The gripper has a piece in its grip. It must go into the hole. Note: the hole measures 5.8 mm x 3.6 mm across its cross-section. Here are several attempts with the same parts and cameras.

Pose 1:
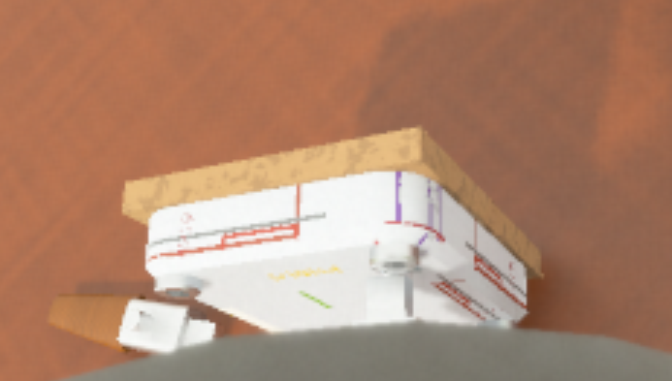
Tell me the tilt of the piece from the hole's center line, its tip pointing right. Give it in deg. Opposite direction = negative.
0
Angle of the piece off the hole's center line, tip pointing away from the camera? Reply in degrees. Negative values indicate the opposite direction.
-1

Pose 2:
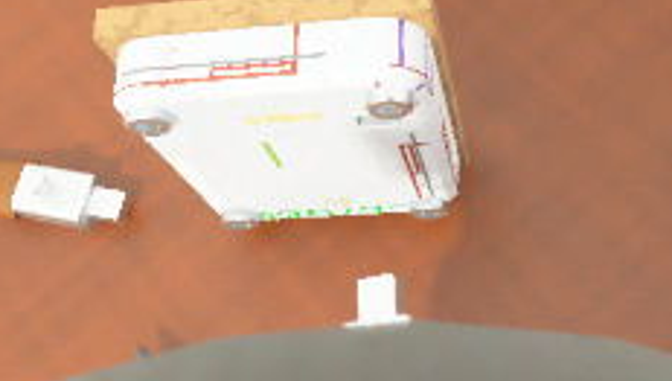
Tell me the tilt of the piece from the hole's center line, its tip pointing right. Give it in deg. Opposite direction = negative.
-2
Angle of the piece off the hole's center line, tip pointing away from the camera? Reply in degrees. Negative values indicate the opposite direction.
1

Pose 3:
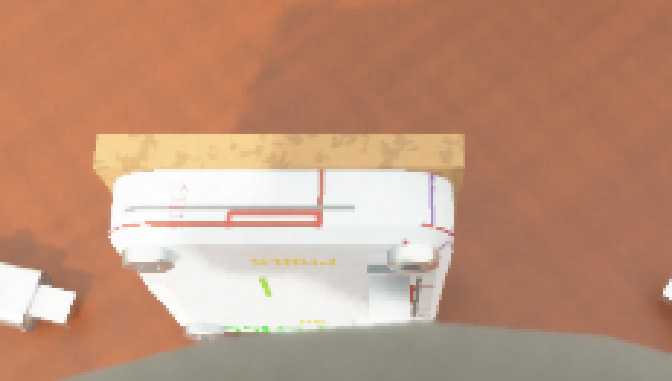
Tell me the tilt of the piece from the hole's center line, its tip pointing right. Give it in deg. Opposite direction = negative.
0
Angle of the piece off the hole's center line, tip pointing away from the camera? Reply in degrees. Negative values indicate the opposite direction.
0

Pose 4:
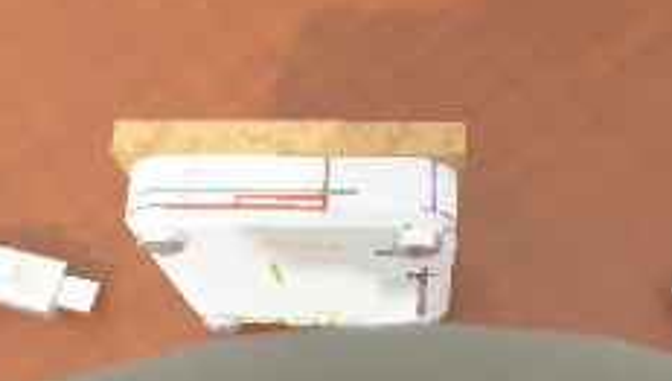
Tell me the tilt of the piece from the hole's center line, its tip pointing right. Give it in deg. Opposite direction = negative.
2
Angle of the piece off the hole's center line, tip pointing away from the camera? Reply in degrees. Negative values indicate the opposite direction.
3

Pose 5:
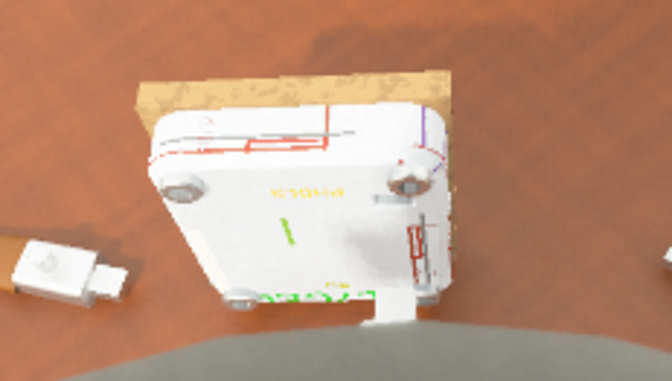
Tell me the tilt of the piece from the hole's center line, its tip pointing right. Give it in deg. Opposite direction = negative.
1
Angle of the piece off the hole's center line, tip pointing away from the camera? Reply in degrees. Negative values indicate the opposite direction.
5

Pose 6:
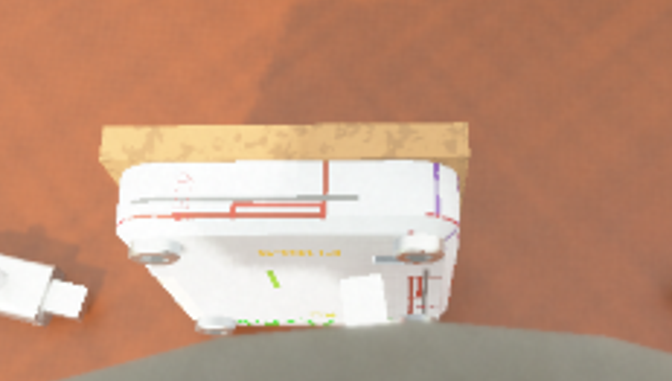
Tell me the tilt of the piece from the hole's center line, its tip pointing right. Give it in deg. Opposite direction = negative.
-8
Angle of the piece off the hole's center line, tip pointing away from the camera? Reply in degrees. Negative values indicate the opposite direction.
-7

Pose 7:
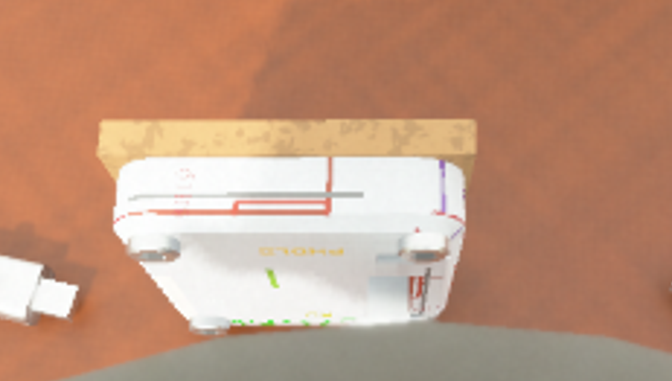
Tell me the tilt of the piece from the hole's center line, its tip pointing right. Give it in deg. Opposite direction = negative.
0
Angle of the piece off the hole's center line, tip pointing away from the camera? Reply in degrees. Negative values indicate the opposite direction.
0
